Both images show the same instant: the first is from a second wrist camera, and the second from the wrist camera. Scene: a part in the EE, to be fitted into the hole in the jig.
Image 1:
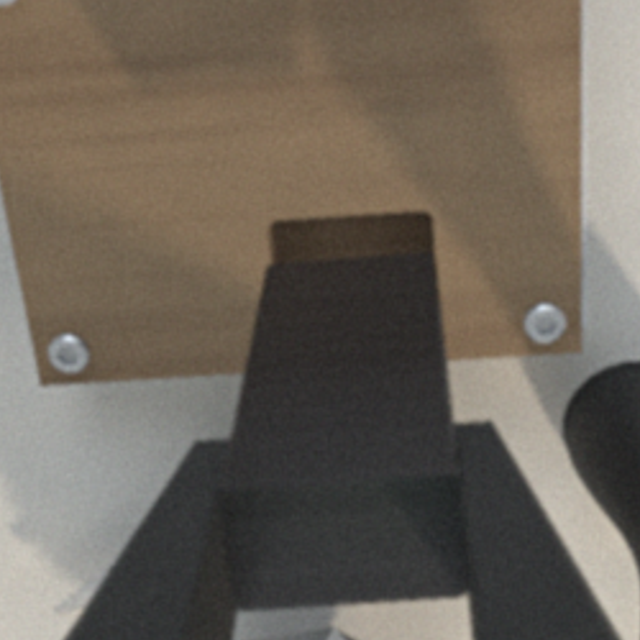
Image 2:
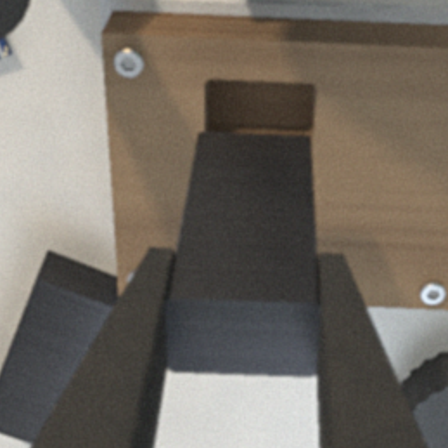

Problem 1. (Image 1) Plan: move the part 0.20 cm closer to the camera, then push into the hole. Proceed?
No. That move goes the wrong way. Shift the part 0.20 cm farther from the camera. Then slide it straight in.
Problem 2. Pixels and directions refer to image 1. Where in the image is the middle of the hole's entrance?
(353, 265)
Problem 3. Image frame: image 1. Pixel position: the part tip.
(354, 306)
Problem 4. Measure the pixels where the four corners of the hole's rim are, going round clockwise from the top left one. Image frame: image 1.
(266, 220), (433, 209), (438, 308), (277, 319)
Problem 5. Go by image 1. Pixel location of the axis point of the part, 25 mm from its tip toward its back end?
(350, 394)
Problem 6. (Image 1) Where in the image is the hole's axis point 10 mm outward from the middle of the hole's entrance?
(352, 292)
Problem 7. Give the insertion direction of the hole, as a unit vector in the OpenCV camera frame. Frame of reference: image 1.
[0.01, -0.44, 0.90]
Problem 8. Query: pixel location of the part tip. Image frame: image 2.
(253, 165)
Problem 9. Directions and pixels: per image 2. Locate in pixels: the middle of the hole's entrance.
(259, 115)
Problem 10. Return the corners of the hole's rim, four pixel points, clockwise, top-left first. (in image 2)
(203, 78), (317, 83), (312, 150), (204, 145)
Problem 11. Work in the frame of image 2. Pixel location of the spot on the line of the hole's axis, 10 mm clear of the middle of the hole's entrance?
(258, 135)
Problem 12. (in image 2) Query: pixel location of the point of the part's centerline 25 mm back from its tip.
(249, 231)
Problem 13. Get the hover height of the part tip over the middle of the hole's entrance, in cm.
1.93
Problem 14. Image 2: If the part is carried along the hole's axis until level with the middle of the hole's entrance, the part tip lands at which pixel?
(256, 124)
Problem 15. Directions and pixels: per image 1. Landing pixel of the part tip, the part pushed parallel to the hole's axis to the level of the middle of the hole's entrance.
(356, 252)
